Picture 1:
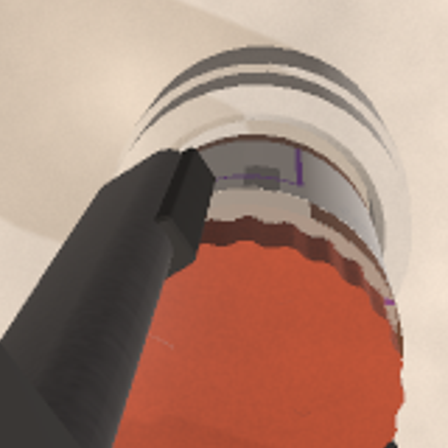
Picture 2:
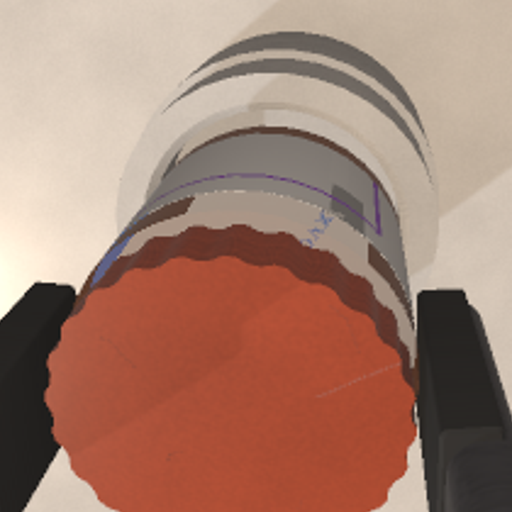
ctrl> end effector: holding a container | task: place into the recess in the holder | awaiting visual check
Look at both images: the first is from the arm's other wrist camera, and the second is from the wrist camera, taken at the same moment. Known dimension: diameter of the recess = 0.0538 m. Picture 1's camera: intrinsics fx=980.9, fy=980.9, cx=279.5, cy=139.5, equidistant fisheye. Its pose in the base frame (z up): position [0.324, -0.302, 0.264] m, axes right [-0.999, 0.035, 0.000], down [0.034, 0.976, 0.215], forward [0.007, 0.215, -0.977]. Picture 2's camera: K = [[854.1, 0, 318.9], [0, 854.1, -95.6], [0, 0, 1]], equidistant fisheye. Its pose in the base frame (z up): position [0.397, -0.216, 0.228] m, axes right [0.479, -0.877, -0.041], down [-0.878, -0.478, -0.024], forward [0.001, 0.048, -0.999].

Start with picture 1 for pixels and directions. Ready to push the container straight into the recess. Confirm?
Yes. It's lined up and straight, so slide it straight in.

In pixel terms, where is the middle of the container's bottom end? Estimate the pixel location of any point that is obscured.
(254, 249)

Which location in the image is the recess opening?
(257, 238)

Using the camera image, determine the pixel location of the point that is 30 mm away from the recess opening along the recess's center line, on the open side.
(254, 286)

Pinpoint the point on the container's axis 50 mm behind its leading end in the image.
(246, 345)

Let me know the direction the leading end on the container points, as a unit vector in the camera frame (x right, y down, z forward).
[0.00, -0.22, 0.98]

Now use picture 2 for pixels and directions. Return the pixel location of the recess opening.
(274, 231)

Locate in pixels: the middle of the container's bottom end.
(273, 245)

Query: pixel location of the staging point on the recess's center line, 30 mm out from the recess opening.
(259, 287)

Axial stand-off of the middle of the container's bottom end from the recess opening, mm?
9 mm

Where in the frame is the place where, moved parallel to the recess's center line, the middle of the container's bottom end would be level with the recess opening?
(277, 230)

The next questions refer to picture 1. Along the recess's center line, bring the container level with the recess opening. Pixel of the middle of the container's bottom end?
(255, 236)

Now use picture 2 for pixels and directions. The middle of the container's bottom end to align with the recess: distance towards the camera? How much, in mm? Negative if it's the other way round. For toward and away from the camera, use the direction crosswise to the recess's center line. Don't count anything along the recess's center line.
0
